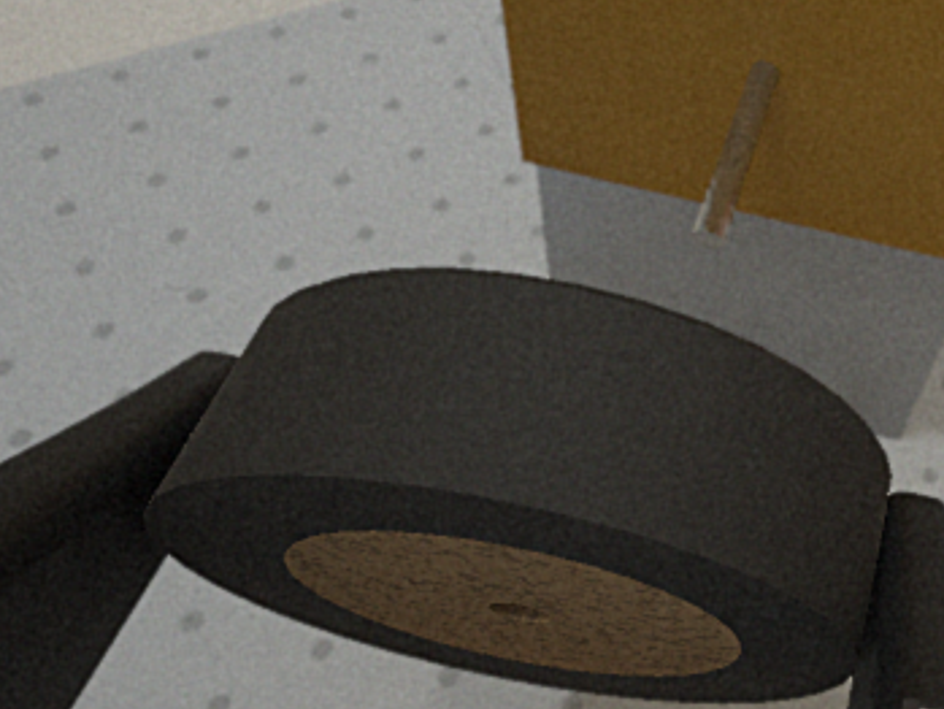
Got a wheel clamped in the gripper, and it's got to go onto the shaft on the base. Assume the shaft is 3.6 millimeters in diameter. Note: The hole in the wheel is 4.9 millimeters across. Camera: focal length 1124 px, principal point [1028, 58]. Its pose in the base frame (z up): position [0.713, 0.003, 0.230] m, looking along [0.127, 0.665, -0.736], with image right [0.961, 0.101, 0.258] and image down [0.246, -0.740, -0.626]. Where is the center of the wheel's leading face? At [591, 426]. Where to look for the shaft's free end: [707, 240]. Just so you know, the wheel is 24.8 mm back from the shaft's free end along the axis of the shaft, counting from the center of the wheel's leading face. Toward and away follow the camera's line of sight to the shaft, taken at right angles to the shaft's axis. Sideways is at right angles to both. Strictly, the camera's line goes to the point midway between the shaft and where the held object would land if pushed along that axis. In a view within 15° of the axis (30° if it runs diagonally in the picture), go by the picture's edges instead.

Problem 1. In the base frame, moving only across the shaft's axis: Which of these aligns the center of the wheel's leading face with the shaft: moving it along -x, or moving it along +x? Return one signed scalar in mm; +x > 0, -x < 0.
+3.3
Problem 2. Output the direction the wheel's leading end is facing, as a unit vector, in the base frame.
[0.00, 1.00, 0.00]
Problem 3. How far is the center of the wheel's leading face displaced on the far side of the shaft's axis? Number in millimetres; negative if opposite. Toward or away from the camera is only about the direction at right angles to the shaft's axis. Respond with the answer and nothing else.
-7.8
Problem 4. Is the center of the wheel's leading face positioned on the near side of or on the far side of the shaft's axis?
Near side
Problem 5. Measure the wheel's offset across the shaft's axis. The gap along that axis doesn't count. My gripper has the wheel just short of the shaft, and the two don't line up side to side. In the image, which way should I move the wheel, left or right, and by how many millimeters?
Right, 4.4 mm
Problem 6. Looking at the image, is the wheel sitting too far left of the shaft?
Yes
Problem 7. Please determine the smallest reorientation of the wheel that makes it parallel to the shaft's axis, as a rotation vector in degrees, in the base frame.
[0, 0, 0]
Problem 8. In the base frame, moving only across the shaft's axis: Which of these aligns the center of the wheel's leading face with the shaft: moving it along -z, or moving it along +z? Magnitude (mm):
-z, 8.3 mm
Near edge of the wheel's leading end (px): [632, 292]
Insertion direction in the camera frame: [0.10, -0.74, 0.67]
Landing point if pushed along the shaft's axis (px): [679, 191]
